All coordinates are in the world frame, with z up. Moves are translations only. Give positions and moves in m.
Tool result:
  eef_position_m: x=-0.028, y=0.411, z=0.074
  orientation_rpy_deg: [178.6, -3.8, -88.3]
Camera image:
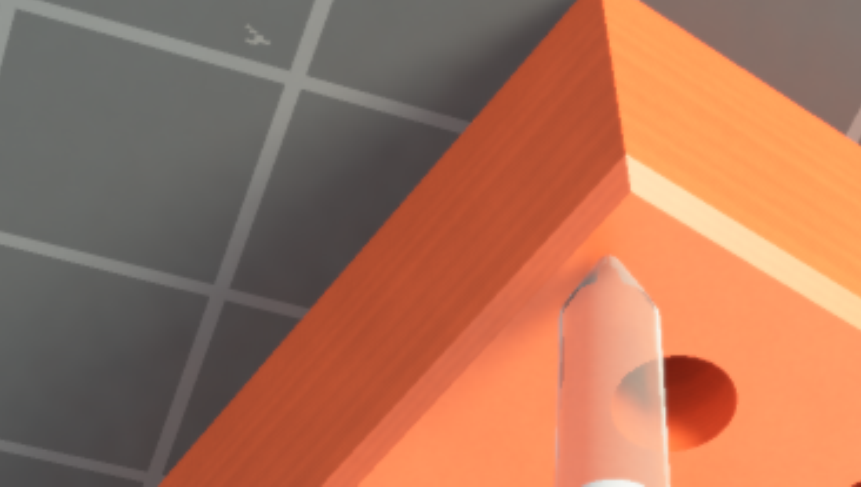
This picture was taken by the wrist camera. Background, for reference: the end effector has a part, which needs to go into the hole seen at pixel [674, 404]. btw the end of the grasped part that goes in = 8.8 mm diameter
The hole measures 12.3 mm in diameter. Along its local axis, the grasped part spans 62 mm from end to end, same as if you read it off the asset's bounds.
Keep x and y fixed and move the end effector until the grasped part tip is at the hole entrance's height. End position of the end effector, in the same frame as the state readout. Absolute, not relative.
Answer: x=-0.028, y=0.411, z=0.074
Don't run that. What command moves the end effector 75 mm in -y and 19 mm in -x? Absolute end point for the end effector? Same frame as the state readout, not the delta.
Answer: x=-0.047, y=0.336, z=0.074
